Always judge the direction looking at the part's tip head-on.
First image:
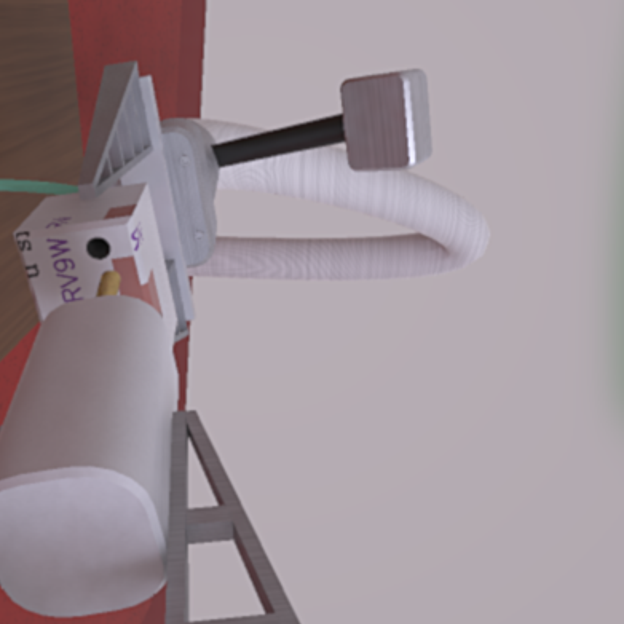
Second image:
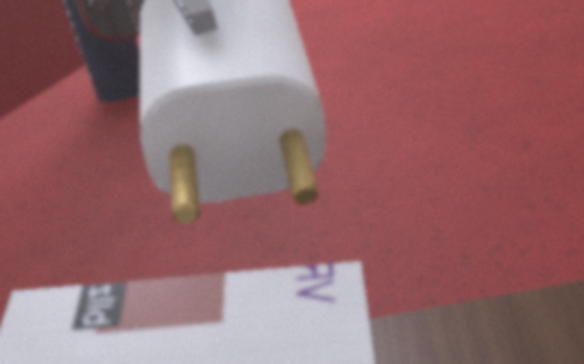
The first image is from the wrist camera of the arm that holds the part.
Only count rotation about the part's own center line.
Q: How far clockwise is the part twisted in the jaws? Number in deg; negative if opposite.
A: +5.8
